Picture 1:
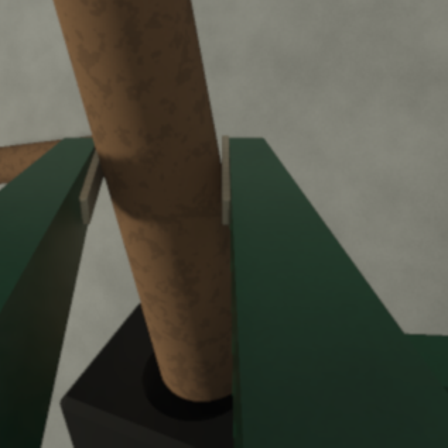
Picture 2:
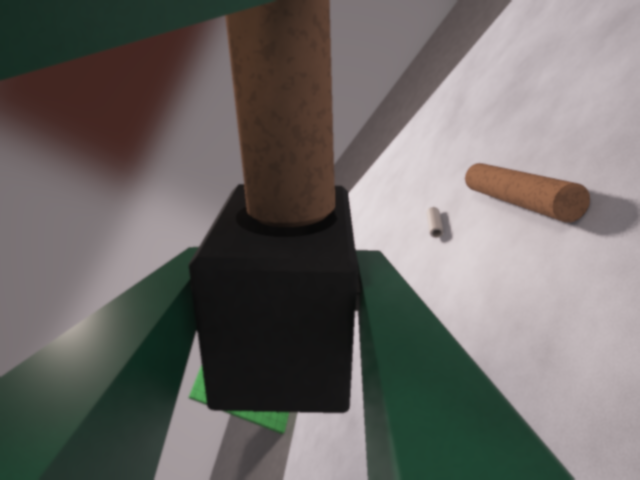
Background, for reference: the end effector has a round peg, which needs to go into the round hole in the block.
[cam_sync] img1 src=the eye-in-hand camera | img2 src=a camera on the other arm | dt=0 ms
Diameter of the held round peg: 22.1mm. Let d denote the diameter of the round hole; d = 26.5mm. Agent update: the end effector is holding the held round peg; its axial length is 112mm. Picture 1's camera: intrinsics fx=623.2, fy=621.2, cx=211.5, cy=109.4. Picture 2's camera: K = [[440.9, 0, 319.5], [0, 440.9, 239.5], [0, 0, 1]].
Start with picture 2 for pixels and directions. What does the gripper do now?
Swing the round peg's tail end 3 degrees to the right, pivoting on its tip. Move the round peg 2.3 mm away from the viewer. Then slide it straight in.
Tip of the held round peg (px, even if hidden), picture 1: (209, 363)
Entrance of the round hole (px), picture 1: (199, 370)
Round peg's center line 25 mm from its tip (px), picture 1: (190, 282)
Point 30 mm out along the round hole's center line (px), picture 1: (181, 268)
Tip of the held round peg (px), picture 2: (291, 213)
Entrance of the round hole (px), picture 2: (286, 215)
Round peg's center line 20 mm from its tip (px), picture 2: (286, 133)
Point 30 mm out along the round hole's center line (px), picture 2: (284, 95)
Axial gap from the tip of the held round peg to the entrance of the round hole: 1.6 mm
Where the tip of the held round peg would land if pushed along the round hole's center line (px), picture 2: (291, 219)
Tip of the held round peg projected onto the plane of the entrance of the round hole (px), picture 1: (210, 369)
